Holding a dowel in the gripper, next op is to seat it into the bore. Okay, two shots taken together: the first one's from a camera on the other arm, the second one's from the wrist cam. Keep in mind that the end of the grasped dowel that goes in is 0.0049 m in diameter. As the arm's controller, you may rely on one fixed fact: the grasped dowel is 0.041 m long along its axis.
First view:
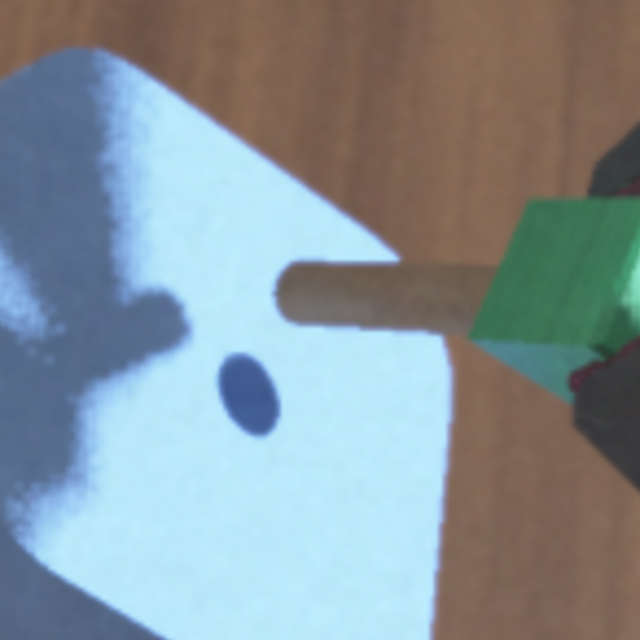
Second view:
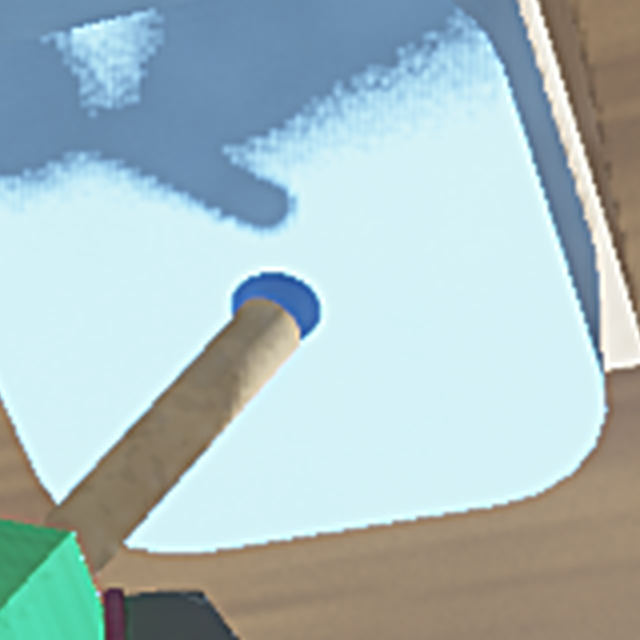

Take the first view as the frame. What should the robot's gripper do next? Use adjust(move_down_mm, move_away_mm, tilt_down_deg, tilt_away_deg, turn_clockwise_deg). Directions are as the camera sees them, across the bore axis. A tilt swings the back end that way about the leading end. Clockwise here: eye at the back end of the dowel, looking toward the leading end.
adjust(5.6, 2.3, -15, 22, 0)
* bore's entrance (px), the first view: [249, 394]
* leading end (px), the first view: [298, 292]
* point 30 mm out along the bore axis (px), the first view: [574, 263]
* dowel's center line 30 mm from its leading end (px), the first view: [569, 305]
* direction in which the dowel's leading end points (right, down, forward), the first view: [-0.41, -0.04, 0.91]
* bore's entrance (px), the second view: [275, 308]
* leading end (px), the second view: [272, 324]
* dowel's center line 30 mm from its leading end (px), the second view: [20, 601]
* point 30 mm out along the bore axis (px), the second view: [234, 595]
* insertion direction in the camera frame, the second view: [0.18, -0.53, 0.83]
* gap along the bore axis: 9.6 mm
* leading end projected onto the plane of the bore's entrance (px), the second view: [284, 242]
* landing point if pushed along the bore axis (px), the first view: [201, 334]
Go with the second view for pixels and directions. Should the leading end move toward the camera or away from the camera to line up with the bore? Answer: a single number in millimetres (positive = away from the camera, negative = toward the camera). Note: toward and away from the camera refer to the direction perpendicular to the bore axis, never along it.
6.0
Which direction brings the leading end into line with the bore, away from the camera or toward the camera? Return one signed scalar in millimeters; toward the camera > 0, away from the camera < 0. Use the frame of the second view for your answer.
-6.0
